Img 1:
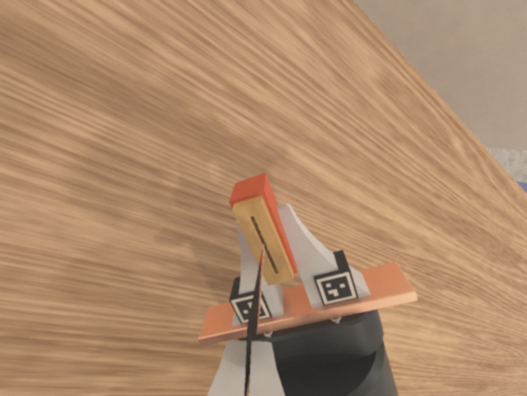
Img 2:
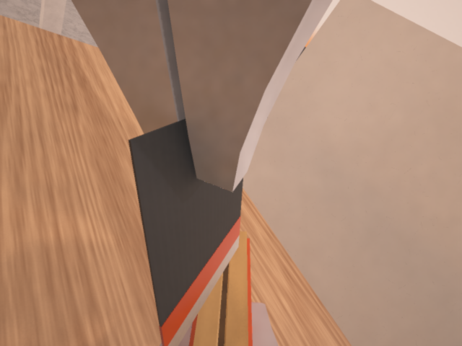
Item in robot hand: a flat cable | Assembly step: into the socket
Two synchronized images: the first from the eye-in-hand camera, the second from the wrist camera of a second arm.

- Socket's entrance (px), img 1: [264, 247]
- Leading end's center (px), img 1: [261, 277]
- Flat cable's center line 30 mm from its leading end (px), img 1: [250, 343]
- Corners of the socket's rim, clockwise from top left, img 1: [249, 217], [253, 216], [278, 273], [275, 274]
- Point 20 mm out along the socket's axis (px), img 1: [262, 283]
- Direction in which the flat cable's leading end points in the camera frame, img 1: [0.10, -0.34, 0.94]
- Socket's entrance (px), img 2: [224, 291]
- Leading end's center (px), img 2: [210, 291]
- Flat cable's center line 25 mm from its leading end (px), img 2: [210, 189]
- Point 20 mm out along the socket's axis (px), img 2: [227, 239]
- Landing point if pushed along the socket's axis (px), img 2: [210, 313]
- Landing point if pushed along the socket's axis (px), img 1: [262, 259]
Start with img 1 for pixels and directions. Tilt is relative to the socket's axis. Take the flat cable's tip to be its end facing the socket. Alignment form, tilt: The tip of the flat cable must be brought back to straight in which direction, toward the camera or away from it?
The tip must be brought back 7° toward the camera.
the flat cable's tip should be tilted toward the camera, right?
yes
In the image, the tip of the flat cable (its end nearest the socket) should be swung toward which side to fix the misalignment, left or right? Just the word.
left
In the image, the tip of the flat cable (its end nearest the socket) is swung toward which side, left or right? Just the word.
right
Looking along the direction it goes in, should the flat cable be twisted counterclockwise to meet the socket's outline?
Yes.
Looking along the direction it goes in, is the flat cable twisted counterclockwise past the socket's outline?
No.
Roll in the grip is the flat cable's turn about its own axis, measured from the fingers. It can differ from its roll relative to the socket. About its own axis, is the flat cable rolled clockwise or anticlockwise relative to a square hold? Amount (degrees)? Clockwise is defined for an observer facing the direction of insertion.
0 degrees
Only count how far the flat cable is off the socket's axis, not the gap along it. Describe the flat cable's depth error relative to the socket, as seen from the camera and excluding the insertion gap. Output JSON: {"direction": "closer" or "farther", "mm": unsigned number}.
{"direction": "farther", "mm": 6.4}
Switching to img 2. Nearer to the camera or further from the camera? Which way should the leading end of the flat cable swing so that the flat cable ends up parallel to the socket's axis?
Further
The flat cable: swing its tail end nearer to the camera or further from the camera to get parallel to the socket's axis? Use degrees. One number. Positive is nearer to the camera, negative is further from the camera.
8
